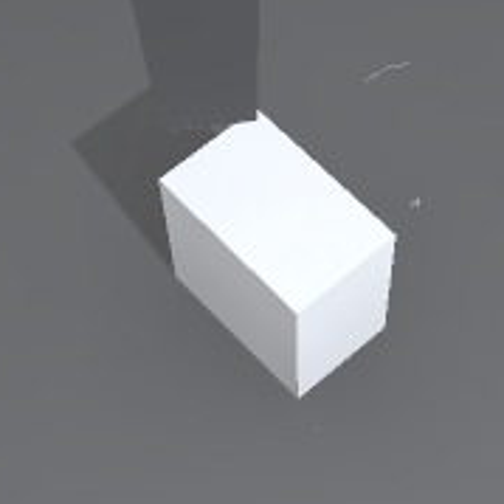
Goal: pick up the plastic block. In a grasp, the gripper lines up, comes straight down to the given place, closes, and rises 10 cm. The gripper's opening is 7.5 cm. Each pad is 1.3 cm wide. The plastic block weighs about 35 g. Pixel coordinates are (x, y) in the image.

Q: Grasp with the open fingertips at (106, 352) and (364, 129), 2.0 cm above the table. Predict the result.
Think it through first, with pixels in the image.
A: Way in: clear.
The fingers overlap it by 1.8 cm from their tips.
Width at the pads: 2.5 cm
Once gripped, the pads press on it head-on.
Weight: about 35 g
Center of mass: (277, 257), 0.9 cm horizontally from the middle of where it's gripped
The pads can hold that.
Answer: It's held firmly, and lifts cleanly.
